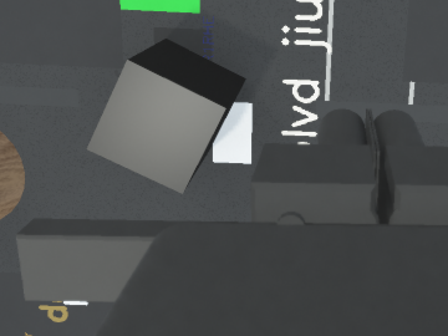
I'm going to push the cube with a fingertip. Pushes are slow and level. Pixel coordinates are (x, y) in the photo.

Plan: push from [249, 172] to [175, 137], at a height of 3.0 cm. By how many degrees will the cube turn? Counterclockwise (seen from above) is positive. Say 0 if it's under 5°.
-27
